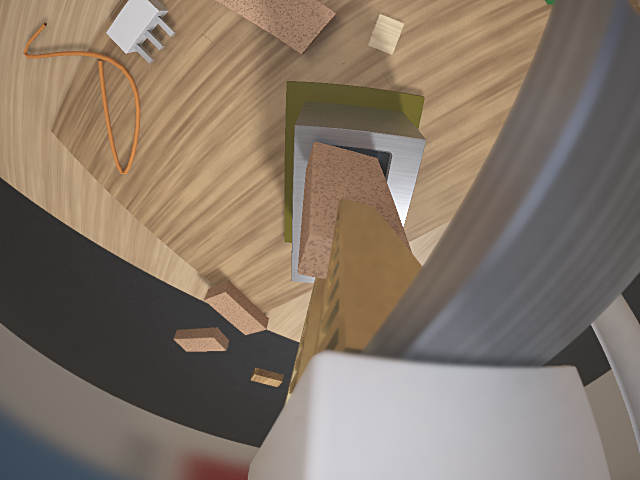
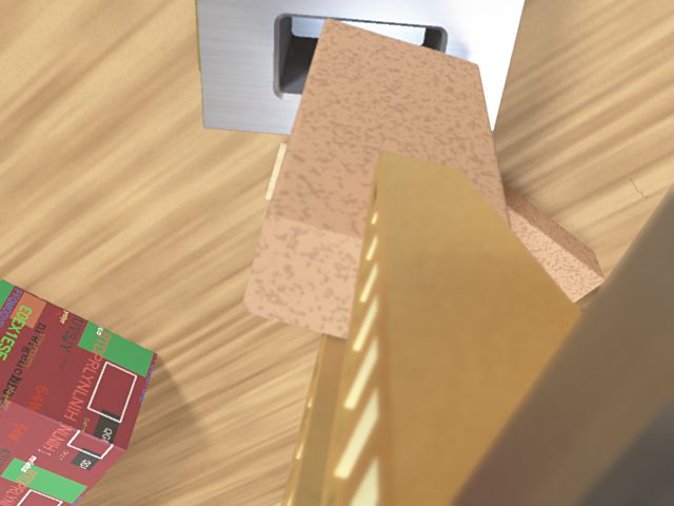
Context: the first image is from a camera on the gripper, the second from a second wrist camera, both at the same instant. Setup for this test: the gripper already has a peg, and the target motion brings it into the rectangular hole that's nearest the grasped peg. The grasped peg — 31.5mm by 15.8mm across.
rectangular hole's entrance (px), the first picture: (355, 165)
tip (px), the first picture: (341, 164)
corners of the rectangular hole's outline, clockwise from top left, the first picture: (323, 146), (390, 153), (384, 183), (321, 177)
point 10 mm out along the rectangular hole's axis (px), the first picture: (356, 174)
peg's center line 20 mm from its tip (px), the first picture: (344, 185)
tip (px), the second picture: (391, 78)
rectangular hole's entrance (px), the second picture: (357, 64)
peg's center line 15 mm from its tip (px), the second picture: (389, 111)
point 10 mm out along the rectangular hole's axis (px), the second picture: (357, 86)
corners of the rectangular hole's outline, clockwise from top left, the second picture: (279, 17), (444, 31), (430, 107), (277, 94)
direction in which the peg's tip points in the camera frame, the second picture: [0.09, -0.60, 0.80]
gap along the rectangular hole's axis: 2.9 mm
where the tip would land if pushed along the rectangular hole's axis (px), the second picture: (391, 71)
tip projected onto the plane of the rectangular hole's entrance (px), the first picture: (341, 161)
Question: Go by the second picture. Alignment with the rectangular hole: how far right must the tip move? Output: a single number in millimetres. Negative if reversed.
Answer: -6.7
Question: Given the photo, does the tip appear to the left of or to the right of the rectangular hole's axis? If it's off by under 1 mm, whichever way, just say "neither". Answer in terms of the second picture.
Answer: right
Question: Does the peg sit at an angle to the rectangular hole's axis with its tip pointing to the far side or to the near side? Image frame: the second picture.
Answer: far side
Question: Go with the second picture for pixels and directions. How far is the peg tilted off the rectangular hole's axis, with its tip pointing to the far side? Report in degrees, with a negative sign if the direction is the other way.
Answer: 2
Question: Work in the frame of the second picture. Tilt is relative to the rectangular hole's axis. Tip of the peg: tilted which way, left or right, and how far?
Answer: 3° to the right
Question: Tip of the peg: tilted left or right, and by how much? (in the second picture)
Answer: Right by 3°
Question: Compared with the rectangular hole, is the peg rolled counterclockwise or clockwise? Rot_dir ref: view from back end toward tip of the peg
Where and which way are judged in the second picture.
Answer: clockwise
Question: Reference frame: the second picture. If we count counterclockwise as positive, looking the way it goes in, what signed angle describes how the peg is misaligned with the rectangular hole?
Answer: -11°
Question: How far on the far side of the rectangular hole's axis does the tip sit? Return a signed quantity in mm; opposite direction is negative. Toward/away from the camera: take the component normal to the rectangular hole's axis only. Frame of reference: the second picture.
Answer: 1.7
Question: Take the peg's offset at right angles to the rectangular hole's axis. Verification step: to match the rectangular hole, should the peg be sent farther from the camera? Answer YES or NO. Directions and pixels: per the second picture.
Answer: NO
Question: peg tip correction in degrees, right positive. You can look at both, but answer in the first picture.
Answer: 2
